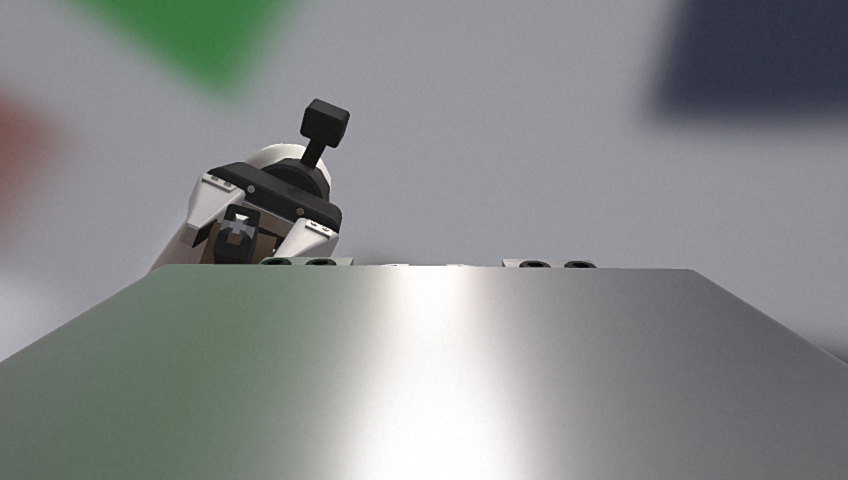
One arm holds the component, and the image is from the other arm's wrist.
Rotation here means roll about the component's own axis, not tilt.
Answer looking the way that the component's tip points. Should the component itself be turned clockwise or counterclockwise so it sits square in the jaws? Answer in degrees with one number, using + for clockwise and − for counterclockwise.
-10

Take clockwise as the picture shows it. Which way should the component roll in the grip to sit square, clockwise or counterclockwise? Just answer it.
Clockwise

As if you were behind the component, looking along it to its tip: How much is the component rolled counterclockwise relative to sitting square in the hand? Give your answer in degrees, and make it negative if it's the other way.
-10
